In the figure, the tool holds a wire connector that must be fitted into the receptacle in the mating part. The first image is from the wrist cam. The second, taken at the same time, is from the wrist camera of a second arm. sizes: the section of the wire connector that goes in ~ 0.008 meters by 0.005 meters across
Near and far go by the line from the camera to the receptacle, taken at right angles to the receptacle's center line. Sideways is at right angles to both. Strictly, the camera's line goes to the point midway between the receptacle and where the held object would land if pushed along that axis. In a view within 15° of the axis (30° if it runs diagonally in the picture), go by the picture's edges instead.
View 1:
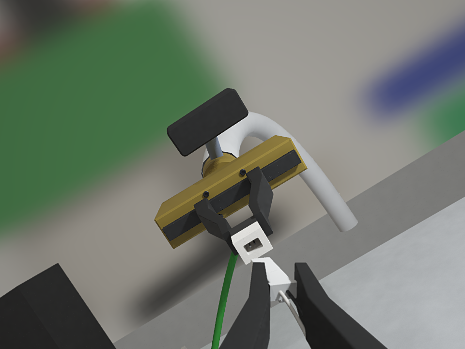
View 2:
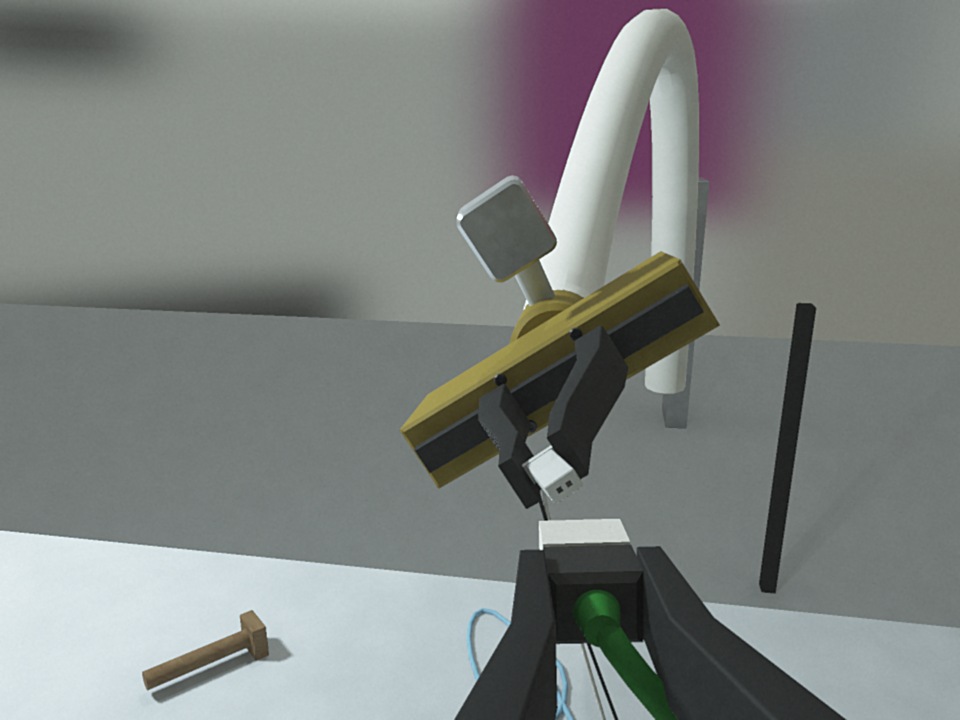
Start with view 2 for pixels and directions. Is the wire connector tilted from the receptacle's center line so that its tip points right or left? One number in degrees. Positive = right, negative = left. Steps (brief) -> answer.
Tip at (564, 486)
20 mm back along its center line: (546, 467)
If it were straight, that would be at (557, 461)
The difference has a component of 12.1 px left
At about 3.94 px/mm, that's 12.1 / 3.94 = 3.1 mm
Its rear end leans asin(3.1 / 20) = 9° that way, so its tip points right
Answer: +9

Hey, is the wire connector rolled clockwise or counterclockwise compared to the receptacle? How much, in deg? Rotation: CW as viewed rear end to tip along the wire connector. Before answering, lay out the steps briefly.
Across its tip, its midline runs from (549, 496) to (578, 477)
Matched to the receptacle, that would run from (547, 488) to (581, 485)
So it's rolled about 31° clockwise
Answer: clockwise, 31 deg

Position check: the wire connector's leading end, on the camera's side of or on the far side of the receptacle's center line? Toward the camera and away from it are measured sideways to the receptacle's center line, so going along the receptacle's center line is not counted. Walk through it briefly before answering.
View 2: tip at (564, 486), receptacle at (579, 550)
View 1: tip at (260, 263), receptacle at (253, 246)
Let g be the gap along the axis, d the offset away from view 2's camera, and s the offset to the right in view 2
s ≈ 0.4 mm
In view 2 it looks 14.3 mm out along the axis: 0.41 g - 0.91 d = 14.3
In view 1 it looks 7.3 mm out along the axis: 0.37 g + 0.93 d - 0.08 s = 7.3
Solving: g = 27.8 mm, d = -3.2 mm
Answer: camera's side

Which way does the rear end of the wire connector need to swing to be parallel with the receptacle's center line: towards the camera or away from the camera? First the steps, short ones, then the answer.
Tip at (564, 486)
20 mm back along its center line: (546, 467)
If it were straight, that would be at (557, 461)
The difference has a component of 2.6 px away from the camera
At about 3.8 px/mm, that's 2.6 / 3.8 = 0.7 mm
Its rear end leans asin(0.7 / 20) = 2° that way, so its tip points towards the camera
Answer: towards
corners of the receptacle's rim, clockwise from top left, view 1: (242, 246), (257, 237), (263, 246), (248, 255)
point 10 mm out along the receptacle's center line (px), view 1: (256, 254)
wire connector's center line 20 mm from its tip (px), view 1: (278, 285)
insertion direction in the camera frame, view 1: [-0.08, -0.15, 0.99]
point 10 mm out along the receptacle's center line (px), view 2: (574, 530)
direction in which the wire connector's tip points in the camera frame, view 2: [0.11, 0.08, -0.99]
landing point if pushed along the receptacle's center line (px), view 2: (577, 534)
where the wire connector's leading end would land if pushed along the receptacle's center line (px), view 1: (250, 240)
